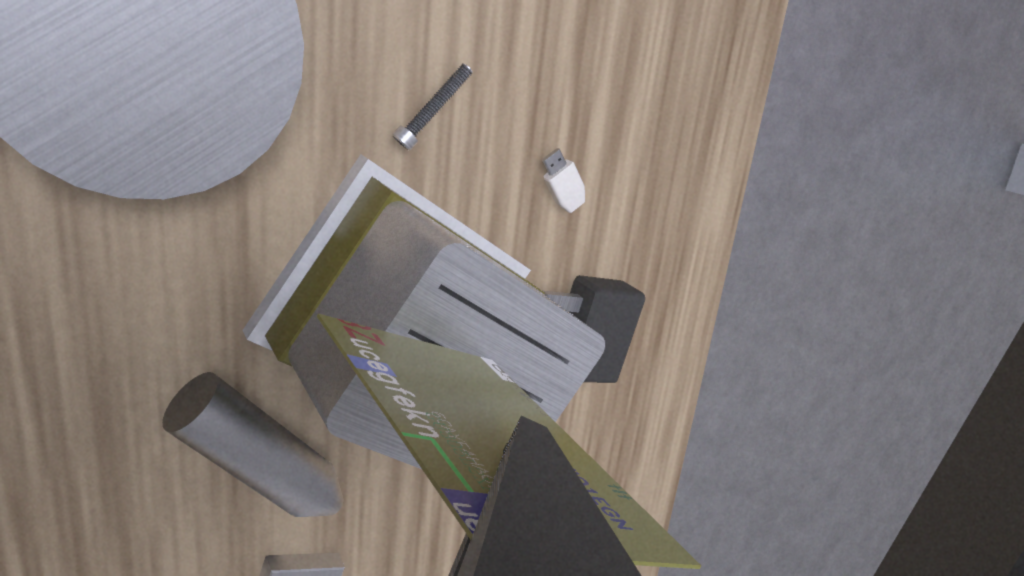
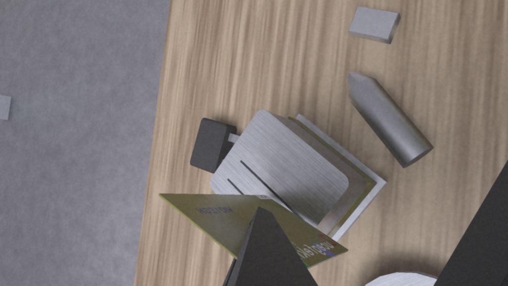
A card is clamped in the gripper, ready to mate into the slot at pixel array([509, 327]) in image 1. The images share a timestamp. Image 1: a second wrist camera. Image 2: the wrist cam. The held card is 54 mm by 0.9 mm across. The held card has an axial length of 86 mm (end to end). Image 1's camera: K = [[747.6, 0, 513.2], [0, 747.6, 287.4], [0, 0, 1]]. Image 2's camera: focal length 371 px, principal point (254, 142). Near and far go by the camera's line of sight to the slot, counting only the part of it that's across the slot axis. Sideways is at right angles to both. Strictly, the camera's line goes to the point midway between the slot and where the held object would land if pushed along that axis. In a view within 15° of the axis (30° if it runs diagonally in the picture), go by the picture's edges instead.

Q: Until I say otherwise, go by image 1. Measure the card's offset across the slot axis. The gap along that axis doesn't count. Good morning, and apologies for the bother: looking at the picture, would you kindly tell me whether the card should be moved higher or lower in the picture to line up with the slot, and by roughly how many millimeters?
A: Higher, by 21 mm
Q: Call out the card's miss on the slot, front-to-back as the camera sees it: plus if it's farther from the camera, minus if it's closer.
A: -23 mm
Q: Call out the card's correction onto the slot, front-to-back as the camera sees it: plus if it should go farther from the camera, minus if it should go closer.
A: +23 mm
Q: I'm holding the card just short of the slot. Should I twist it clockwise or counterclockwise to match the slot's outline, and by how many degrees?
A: Clockwise, 11 degrees.
